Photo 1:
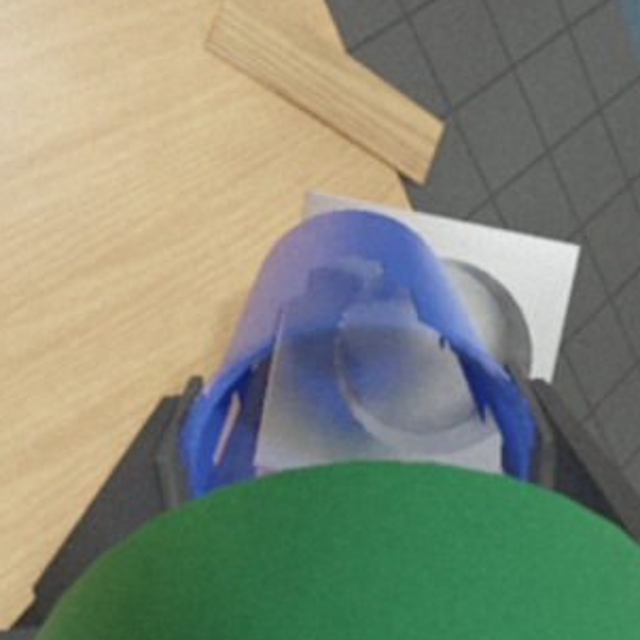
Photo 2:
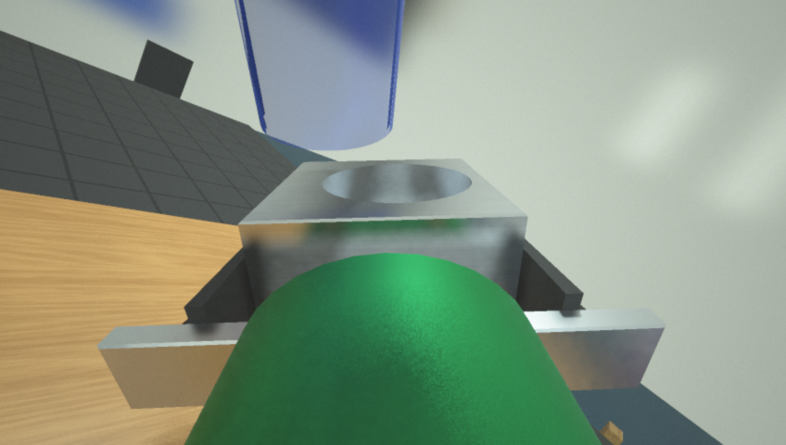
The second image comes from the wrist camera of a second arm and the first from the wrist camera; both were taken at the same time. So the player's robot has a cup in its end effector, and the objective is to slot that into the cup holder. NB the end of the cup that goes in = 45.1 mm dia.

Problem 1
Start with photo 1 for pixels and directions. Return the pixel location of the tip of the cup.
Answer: (351, 307)

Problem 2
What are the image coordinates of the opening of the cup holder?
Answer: (434, 356)

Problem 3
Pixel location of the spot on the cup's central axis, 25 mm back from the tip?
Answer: (353, 349)

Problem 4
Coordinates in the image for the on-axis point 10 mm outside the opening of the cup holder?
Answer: (438, 360)

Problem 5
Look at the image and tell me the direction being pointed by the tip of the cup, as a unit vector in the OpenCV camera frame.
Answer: [-0.05, -0.40, 0.91]

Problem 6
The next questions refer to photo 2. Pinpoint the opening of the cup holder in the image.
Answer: (396, 179)

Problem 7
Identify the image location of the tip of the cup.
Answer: (328, 120)

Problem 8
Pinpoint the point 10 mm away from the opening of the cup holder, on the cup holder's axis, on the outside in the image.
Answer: (396, 150)

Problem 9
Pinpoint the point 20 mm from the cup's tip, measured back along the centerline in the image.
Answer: (325, 57)

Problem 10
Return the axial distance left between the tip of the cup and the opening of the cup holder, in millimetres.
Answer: 19.6

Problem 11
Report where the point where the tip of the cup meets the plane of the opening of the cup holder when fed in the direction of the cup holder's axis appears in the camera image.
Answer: (333, 175)

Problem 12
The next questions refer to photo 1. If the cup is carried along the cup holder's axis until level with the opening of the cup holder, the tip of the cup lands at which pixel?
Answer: (352, 306)

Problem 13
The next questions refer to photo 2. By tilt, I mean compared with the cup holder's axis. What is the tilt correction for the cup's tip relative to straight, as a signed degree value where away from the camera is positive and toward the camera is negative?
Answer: -18°

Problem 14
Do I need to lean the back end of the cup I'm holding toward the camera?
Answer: No.

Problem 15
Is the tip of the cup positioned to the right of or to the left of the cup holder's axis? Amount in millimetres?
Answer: 22.6 mm left

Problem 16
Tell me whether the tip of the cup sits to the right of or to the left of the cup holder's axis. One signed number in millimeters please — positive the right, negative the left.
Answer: -22.6

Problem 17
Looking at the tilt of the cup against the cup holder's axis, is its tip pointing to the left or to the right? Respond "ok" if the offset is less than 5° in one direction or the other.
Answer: ok

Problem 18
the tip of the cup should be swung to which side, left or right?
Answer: right

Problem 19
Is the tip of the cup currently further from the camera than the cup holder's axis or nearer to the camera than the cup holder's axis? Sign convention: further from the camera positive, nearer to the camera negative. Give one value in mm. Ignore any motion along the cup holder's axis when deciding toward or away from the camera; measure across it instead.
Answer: 10.0

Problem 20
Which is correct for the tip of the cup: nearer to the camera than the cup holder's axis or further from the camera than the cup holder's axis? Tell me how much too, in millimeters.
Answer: 10.0 mm further
